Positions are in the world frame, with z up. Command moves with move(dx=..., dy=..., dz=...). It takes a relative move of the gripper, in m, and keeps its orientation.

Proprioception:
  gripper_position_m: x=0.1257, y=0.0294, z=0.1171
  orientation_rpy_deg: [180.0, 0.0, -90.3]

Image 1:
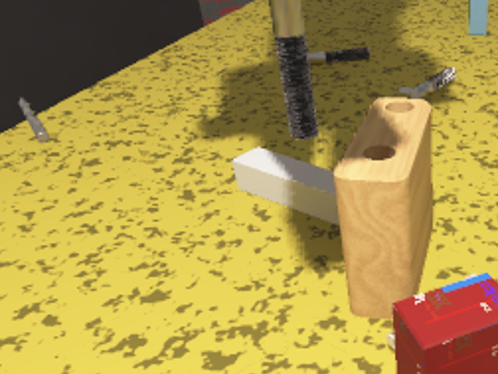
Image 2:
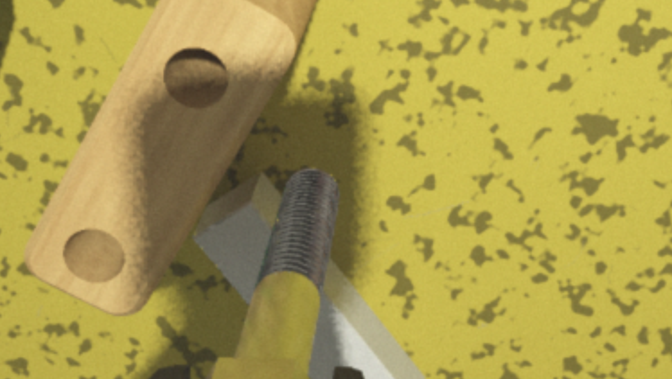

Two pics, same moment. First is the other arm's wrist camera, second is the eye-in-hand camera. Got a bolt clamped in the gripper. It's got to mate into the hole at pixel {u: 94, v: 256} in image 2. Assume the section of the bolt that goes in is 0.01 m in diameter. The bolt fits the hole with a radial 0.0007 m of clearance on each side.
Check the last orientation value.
[180.0, 0.0, -90.3]
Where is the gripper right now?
x=0.1257, y=0.0294, z=0.1171
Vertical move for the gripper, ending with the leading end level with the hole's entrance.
move(dx=0.0000, dy=0.0000, dz=-0.0014)
